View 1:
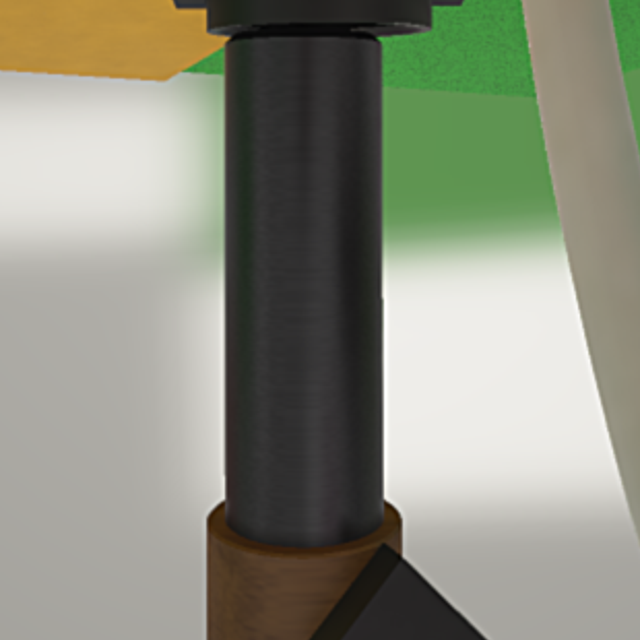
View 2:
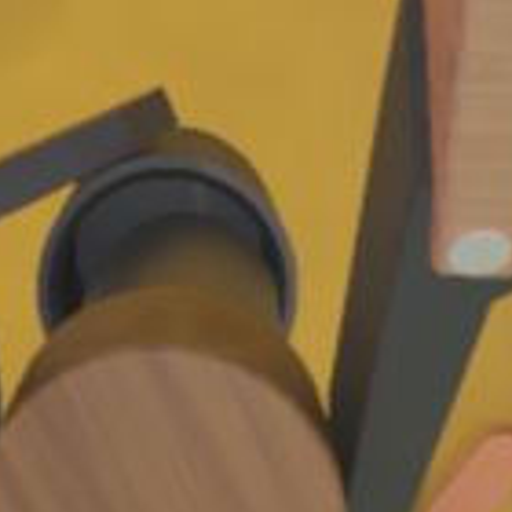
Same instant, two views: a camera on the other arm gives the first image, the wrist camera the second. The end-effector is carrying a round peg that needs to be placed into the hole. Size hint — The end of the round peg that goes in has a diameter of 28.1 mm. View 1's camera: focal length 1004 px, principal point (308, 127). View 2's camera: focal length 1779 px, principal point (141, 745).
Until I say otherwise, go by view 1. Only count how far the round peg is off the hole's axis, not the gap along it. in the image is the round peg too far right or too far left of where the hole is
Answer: too far left
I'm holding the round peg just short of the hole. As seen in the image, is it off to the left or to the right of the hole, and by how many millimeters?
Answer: To the left, 3 mm
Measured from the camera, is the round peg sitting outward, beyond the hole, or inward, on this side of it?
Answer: Outward
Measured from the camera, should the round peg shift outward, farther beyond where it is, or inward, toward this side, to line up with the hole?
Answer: Inward
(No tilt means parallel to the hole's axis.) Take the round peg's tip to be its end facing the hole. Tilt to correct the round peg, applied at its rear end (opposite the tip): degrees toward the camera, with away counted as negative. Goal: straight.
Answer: -1.6°
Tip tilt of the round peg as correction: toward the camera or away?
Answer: As correction, the tip should be tilted 1.6° toward the camera.
